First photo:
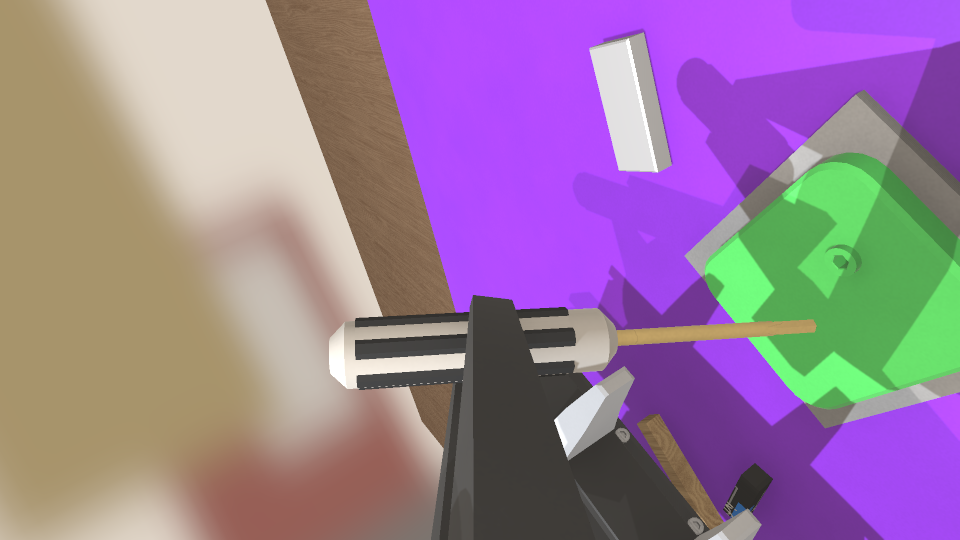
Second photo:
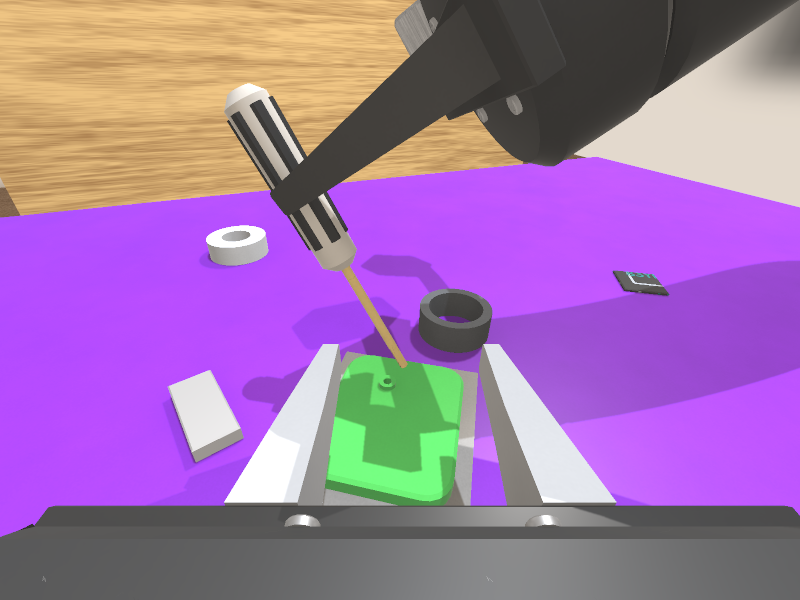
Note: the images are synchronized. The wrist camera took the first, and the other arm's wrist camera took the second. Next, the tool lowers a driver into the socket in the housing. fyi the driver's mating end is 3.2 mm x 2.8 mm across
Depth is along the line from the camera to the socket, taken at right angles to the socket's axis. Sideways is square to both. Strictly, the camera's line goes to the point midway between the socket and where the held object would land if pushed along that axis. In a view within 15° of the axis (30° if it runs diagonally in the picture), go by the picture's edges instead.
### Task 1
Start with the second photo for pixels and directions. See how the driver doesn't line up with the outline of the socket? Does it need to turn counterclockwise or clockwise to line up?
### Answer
clockwise
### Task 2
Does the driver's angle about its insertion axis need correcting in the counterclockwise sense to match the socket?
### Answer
No.
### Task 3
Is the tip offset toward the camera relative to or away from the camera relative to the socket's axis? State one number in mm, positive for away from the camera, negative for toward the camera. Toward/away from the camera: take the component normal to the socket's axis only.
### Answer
-6
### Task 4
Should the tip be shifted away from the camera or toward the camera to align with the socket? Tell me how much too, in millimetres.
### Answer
Away, 6 mm
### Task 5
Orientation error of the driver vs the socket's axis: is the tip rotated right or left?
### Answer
Right
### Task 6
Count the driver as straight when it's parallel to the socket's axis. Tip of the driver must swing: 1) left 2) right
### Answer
1
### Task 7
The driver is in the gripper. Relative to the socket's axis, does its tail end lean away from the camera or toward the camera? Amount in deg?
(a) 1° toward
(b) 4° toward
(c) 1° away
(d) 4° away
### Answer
d
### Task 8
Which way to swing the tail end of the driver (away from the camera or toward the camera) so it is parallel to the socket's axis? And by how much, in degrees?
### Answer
Toward, 4°
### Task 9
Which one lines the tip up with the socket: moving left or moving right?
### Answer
Left
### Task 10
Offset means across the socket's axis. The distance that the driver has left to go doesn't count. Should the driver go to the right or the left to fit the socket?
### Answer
It should go to the left.
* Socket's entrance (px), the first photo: (840, 262)
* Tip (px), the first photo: (812, 325)
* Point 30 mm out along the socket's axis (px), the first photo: (753, 324)
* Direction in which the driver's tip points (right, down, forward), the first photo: [0.99, -0.04, 0.16]
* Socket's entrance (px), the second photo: (387, 380)
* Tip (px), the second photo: (404, 365)
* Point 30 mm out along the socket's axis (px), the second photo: (388, 322)
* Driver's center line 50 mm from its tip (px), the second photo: (338, 257)
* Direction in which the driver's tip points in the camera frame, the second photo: [0.44, 0.79, 0.43]
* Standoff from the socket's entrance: 14 mm
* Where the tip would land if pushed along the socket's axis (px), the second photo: (403, 391)
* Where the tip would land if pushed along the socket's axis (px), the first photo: (849, 297)
